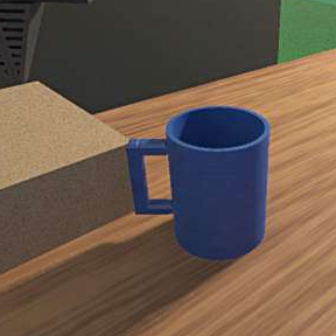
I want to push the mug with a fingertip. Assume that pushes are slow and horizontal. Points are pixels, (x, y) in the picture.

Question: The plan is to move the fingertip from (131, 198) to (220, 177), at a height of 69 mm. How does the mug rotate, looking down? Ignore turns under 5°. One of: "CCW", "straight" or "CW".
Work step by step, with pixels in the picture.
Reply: In the picture, it goes mostly right.
The center of mass is at (211, 187). Projected to the push's height, it's at (210, 153).
The push's line passes below the center of mass.
Pushing right, below the center of mass, turns it counterclockwise.
Answer: CCW
